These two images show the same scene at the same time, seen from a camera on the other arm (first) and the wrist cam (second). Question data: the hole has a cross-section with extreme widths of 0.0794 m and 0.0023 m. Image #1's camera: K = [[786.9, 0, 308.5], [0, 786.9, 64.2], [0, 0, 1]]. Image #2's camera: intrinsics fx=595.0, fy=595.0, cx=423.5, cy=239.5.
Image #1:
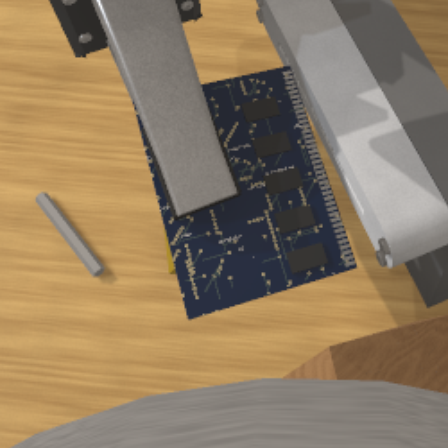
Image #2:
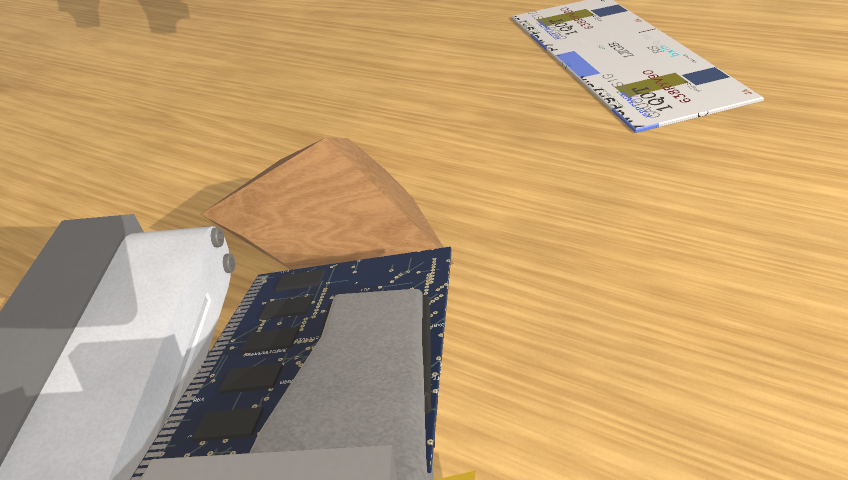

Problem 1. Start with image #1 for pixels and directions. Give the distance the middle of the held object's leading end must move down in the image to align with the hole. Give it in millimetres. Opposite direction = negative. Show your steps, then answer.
Leading end at (322, 162), hole at (318, 122)
Gap along the axis ≈ 5.7 mm
Pushed straight in, it lands at (336, 157)
Its miss has a component of 39.2 px down in the image
Scale that way ≈ 2.69 px/mm
Offset = 39.2 / 2.69 = 14.6 mm
Final answer: -14.6
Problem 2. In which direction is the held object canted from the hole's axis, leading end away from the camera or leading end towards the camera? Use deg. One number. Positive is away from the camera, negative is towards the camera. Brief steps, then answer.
If it were straight, the held object would be seen about 78° from end-on
It's seen about 72° from end-on
Its tail end leans 78 - 72 = 6° towards the camera, so its leading end points away from the camera
Final answer: 6
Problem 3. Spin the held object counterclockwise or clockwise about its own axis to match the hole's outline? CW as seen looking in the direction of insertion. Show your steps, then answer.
Across its leading end, its midline runs from (291, 70) to (355, 262)
Matched to the hole, that would run from (287, 82) to (361, 254)
So it's rolled about 14° clockwise
Final answer: Counterclockwise
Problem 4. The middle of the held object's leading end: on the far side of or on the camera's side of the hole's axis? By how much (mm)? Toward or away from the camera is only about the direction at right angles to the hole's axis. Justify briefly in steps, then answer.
Image #1: leading end at (322, 162), hole at (318, 122)
Image #2: leading end at (206, 360), hole at (165, 424)
Let g be the gap along the axis, d the offset away from image #1's camera, and s the offset downward in image #1
s ≈ 14.6 mm
In image #1 it looks 3.6 mm out along the axis: 0.97 g + 0.22 d - 0.01 s = 3.6
In image #2 it looks -14.7 mm across the axis (down is positive): 0.86 d - 0.51 s = -14.7
Solving: g = 5.8 mm, d = -8.4 mm
Final answer: 8.4 mm to the camera's side
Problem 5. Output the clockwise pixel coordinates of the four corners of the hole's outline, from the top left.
(279, 44), (361, 207), (361, 210), (279, 47)
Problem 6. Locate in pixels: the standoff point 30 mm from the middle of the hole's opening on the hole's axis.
(243, 148)
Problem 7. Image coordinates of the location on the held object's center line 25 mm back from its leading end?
(257, 179)
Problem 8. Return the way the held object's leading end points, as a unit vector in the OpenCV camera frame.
[0.93, -0.20, 0.31]
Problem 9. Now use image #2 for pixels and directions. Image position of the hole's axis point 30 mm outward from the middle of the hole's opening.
(293, 415)
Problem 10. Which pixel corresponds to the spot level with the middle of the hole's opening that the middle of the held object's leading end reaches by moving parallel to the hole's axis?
(184, 362)
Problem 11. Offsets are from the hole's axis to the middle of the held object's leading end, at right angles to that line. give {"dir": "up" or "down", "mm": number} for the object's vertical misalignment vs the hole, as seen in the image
{"dir": "up", "mm": 14.3}
